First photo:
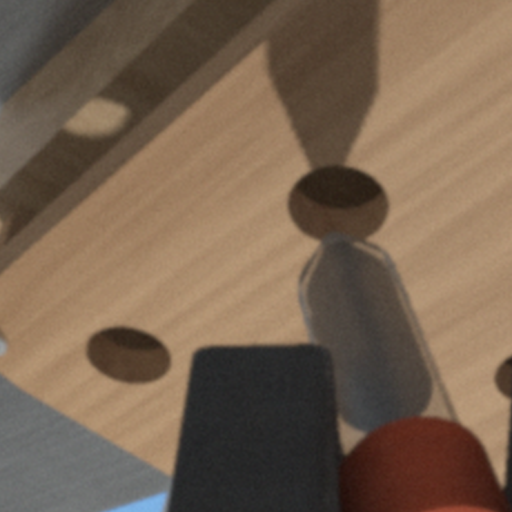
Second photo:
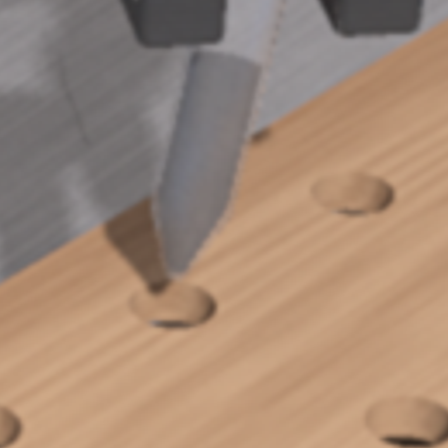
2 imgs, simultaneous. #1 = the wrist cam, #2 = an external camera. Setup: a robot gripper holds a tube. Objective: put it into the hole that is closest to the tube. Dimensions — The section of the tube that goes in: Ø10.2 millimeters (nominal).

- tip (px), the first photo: (334, 243)
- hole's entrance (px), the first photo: (338, 206)
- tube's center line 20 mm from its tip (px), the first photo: (367, 345)
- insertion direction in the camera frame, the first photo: [0.06, -0.82, 0.57]
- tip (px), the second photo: (174, 276)
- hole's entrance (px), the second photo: (172, 304)
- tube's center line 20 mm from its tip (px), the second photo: (211, 122)
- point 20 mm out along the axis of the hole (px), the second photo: (183, 167)
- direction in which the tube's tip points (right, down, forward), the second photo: [-0.16, 0.91, 0.39]
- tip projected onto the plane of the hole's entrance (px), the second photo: (171, 308)
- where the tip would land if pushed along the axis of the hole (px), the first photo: (336, 212)
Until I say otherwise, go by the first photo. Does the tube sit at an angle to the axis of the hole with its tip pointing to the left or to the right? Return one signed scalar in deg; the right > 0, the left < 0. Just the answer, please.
-11
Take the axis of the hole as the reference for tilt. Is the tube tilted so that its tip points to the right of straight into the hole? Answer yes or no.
no
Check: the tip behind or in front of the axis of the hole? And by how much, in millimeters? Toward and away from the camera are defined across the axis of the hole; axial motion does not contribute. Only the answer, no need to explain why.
0.8 mm behind
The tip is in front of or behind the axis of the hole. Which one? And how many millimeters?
0.8 mm behind
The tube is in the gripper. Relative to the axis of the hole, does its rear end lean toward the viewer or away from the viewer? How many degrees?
16 degrees toward
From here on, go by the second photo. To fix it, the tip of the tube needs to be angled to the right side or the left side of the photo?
It needs to be angled to the right side.
